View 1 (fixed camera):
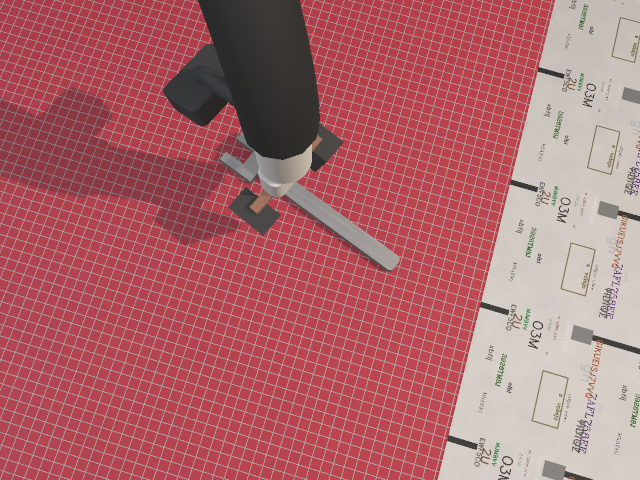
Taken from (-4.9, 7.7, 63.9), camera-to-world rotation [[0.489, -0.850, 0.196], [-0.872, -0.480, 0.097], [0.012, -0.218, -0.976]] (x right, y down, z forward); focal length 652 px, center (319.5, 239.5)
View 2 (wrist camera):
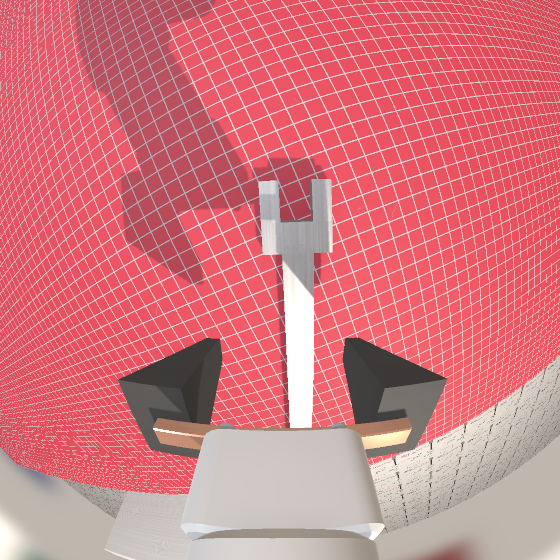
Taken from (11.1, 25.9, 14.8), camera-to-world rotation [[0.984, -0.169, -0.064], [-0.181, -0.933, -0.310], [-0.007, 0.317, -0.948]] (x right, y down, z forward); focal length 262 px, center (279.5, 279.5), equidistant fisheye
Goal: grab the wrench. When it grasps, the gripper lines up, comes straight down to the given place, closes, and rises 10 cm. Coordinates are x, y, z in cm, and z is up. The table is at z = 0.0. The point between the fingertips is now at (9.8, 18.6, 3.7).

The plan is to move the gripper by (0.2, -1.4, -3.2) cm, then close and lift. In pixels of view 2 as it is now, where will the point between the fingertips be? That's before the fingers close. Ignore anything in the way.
(289, 339)

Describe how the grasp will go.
It's held firmly, and lifts cleanly.
